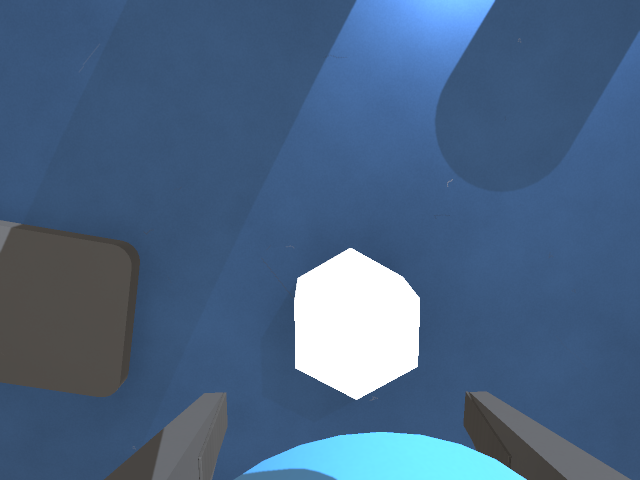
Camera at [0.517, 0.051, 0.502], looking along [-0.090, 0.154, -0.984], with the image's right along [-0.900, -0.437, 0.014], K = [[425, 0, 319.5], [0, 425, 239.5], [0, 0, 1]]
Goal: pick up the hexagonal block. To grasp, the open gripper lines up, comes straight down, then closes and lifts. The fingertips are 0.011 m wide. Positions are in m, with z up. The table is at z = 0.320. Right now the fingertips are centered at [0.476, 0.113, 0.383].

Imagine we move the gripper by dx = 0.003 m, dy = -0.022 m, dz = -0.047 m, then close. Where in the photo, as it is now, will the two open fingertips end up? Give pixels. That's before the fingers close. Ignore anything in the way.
[265, 295] and [444, 294]

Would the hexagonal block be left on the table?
No

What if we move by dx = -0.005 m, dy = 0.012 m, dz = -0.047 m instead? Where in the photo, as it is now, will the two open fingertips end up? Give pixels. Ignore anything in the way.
[249, 374] and [421, 373]

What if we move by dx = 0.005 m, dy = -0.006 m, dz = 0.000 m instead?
[220, 386] and [460, 385]

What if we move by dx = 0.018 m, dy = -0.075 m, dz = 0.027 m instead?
[266, 156] and [604, 157]
